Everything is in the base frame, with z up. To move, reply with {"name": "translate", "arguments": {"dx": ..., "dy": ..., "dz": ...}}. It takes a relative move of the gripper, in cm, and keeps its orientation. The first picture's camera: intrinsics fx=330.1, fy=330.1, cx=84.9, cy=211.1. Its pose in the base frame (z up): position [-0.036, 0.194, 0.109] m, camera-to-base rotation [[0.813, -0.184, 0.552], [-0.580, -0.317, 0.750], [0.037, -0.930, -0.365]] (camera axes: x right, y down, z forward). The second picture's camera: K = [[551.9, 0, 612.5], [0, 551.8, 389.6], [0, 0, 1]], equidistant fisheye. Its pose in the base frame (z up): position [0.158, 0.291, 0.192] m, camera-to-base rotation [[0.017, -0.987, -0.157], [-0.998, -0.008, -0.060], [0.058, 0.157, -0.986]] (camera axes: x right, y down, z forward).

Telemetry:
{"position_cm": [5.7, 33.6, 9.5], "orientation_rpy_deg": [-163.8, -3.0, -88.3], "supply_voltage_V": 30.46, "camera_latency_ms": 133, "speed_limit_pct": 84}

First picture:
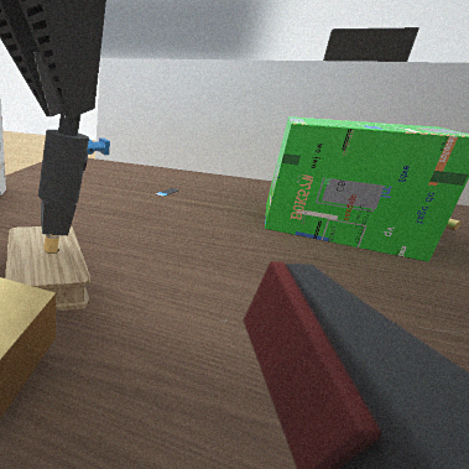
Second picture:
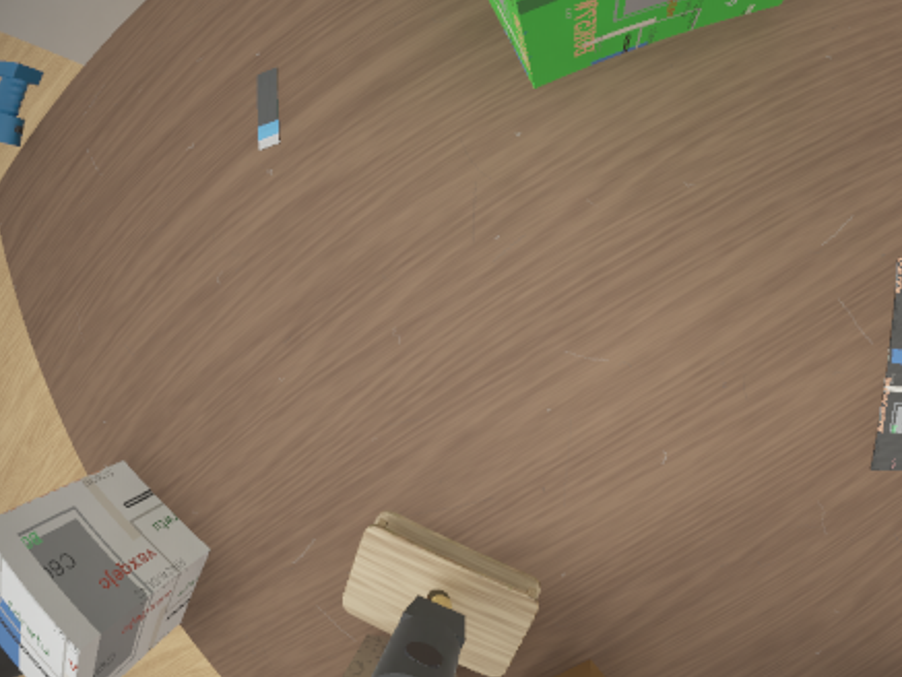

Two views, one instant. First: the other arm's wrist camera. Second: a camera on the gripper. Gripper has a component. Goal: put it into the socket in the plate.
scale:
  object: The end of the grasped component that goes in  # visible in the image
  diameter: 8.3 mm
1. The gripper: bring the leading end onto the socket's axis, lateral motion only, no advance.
{"name": "translate", "arguments": {"dx": 0.2, "dy": 0.1, "dz": 0.0}}
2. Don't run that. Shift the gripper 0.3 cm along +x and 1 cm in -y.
{"name": "translate", "arguments": {"dx": 0.3, "dy": -1.0, "dz": 0.0}}
